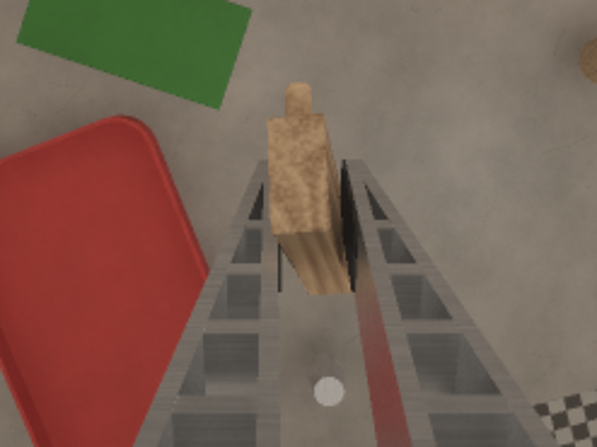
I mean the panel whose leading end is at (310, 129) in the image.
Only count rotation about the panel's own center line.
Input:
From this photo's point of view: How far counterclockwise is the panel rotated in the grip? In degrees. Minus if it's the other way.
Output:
10
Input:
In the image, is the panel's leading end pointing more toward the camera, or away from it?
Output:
Away
